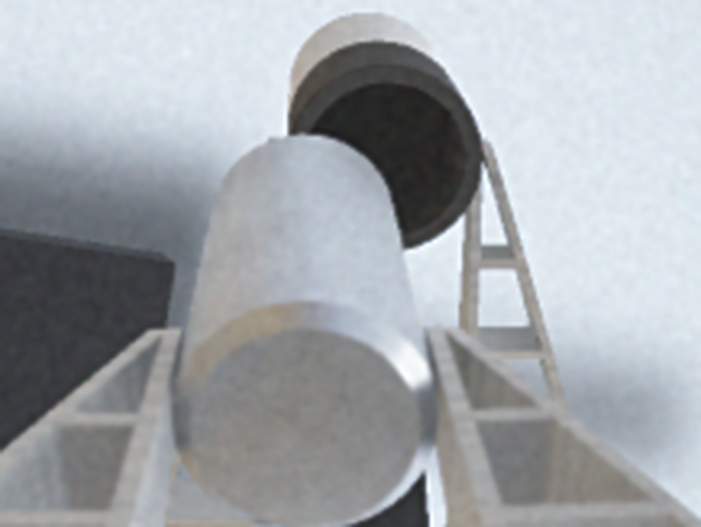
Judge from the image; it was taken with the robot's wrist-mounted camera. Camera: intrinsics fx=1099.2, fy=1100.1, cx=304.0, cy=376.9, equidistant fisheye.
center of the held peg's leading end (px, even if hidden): (302,217)
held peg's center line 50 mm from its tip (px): (304,376)
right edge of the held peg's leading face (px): (378,208)
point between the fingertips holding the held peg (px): (304,354)
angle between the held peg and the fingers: 0 degrees
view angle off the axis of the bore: 18 degrees
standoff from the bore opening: 23.5 mm
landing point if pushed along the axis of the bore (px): (301,170)
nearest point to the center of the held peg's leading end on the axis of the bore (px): (397,207)
